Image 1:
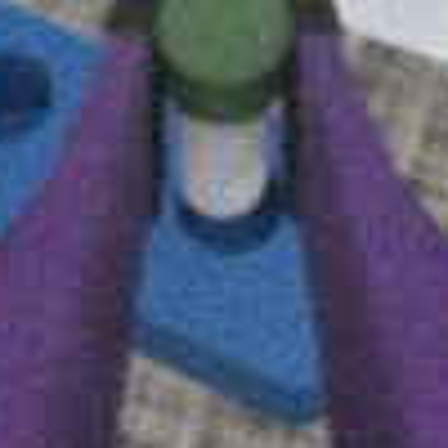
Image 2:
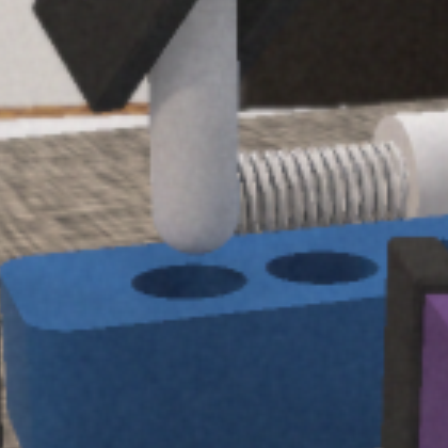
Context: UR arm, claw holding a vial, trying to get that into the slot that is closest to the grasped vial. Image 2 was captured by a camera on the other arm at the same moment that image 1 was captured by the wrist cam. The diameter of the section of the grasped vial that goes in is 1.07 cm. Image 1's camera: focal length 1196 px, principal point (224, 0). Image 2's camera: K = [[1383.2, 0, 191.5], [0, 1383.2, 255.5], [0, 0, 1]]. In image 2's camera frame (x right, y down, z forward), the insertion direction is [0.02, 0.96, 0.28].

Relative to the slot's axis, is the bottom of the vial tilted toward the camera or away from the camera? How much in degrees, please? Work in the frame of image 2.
0.0°
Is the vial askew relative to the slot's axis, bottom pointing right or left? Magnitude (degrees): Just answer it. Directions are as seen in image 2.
0.0°
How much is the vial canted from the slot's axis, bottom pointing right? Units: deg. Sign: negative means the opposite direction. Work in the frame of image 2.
0.0
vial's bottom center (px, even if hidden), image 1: (222, 190)
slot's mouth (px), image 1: (231, 201)
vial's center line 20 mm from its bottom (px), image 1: (223, 120)
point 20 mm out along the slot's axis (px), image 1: (233, 134)
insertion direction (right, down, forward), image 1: [-0.01, 0.53, 0.85]
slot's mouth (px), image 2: (189, 281)
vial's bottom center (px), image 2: (196, 252)
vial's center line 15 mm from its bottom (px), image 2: (194, 132)
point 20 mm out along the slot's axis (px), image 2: (185, 120)
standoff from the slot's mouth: 3 mm
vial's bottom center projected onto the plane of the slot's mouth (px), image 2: (197, 279)
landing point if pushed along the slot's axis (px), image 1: (222, 200)
